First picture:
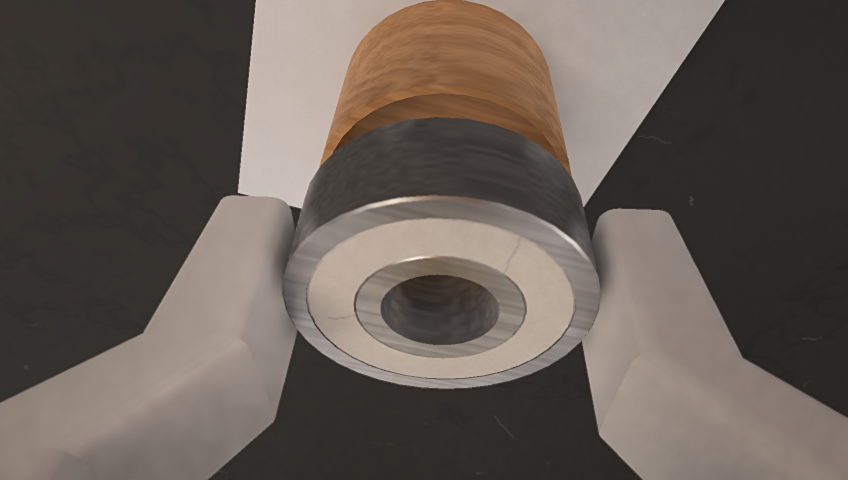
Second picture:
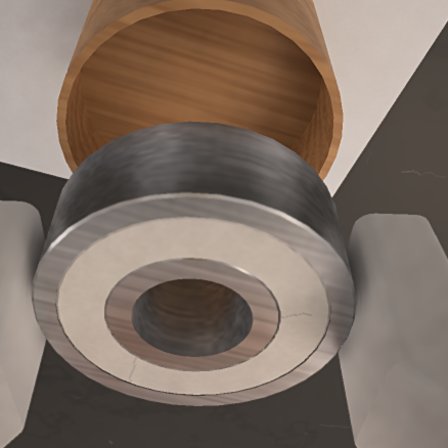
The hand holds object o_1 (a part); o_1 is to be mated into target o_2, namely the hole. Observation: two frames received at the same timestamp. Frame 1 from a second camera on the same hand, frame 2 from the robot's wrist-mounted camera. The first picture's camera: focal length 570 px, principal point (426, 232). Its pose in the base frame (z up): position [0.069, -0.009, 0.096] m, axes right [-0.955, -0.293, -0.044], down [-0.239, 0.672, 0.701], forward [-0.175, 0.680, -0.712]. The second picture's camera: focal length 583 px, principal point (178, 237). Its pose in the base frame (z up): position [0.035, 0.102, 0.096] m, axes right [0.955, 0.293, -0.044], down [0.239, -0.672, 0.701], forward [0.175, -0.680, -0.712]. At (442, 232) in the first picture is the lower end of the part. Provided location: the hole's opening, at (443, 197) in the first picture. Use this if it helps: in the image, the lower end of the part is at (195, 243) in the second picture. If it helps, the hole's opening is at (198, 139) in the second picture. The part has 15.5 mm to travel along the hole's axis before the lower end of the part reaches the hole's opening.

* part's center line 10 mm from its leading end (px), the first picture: (440, 288)
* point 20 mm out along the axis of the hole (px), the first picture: (440, 288)
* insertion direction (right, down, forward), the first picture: [0.04, -0.70, 0.71]
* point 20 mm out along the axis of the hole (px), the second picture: (194, 231)
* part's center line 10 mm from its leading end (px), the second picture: (192, 297)
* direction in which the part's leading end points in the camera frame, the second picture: [0.05, -0.68, 0.73]
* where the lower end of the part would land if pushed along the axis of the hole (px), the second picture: (197, 174)
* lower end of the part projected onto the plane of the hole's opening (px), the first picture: (444, 165)
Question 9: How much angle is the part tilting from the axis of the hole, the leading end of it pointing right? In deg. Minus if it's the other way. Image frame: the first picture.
0
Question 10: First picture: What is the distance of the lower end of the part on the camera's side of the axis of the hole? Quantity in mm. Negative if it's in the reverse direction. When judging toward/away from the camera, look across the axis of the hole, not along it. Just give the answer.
6.8
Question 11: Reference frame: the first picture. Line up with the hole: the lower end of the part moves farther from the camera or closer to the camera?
farther
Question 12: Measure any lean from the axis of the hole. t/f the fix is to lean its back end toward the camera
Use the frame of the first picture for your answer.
true
